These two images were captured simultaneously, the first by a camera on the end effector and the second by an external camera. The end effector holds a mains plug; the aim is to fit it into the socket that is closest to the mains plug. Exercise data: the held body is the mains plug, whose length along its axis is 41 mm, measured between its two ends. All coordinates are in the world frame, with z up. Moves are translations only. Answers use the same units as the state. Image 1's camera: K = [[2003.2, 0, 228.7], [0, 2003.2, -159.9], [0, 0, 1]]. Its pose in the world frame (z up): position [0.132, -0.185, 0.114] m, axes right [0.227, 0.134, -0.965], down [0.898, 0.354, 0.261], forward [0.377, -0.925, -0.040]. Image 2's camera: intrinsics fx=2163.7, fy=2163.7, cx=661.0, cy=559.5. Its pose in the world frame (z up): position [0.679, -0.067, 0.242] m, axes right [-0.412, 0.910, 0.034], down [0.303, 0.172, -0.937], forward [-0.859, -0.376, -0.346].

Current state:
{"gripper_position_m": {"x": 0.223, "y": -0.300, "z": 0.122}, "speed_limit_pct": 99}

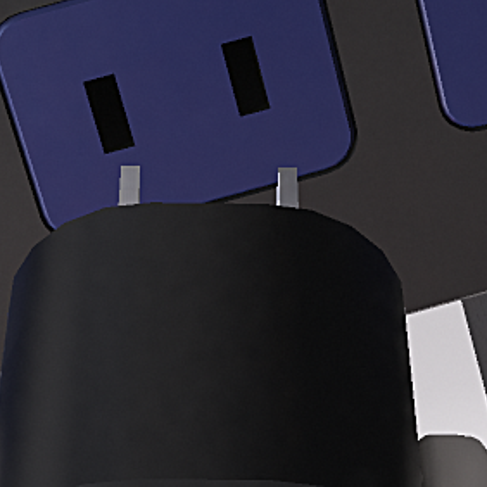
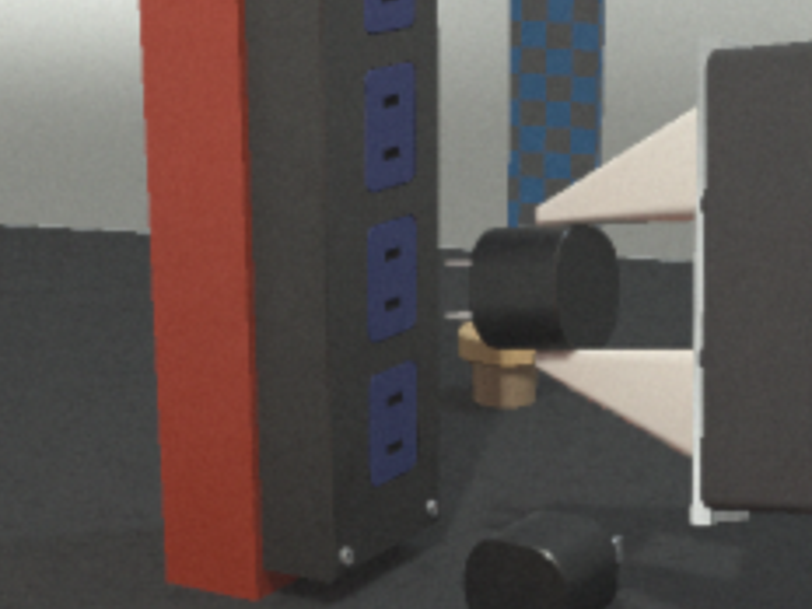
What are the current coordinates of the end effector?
{"x": 0.223, "y": -0.300, "z": 0.122}
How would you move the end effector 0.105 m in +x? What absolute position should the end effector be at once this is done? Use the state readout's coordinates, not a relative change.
{"x": 0.328, "y": -0.300, "z": 0.122}
